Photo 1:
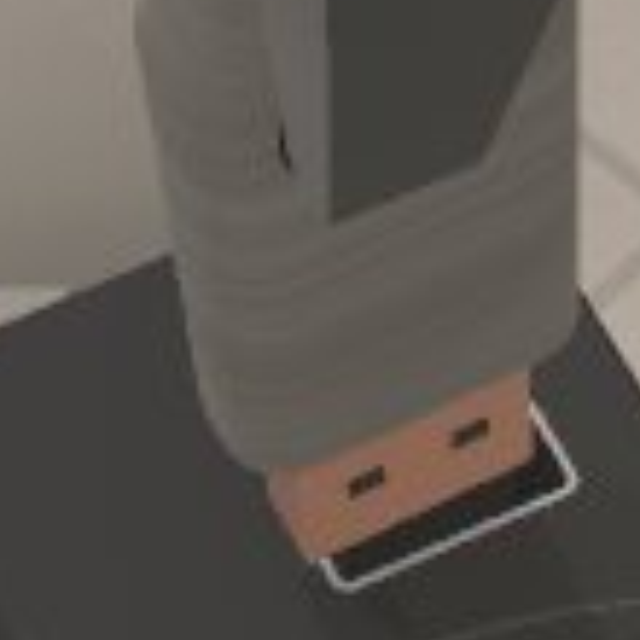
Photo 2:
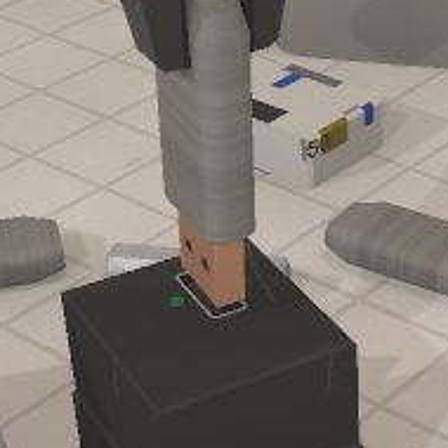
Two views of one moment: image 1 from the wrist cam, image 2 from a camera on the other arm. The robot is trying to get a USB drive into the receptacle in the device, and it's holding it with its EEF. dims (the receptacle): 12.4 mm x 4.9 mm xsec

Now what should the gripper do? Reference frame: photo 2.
Tilt the USB drive's top 4° away from the viewer, pivoting on its tip. Move the USB drive 2 mm away from the viewer. Then slide it straight in.
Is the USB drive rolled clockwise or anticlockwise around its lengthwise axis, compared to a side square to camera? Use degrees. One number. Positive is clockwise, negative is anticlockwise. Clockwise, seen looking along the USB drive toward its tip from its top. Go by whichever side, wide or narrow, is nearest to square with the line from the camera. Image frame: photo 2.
-24
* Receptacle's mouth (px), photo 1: (435, 494)
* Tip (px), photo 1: (400, 476)
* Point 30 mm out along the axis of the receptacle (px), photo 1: (457, 140)
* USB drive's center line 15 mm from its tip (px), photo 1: (386, 319)
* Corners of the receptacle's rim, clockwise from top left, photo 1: (297, 504), (525, 404), (572, 484), (343, 586)
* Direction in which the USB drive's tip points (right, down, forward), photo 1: [0.06, 0.38, 0.92]
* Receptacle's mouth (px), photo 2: (210, 291)
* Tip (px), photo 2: (212, 282)
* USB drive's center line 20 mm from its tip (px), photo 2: (206, 163)
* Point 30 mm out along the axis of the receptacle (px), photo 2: (194, 105)
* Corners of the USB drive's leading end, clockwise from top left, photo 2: (180, 265), (208, 256), (246, 299), (217, 309)
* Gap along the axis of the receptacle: 3 mm
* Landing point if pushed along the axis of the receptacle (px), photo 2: (214, 298)
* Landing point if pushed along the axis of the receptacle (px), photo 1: (399, 504)
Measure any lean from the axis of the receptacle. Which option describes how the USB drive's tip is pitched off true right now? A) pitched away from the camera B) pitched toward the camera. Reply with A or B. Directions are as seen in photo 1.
A
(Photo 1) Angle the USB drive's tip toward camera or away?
toward
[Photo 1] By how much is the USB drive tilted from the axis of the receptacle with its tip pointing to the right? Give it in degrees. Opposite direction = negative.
3
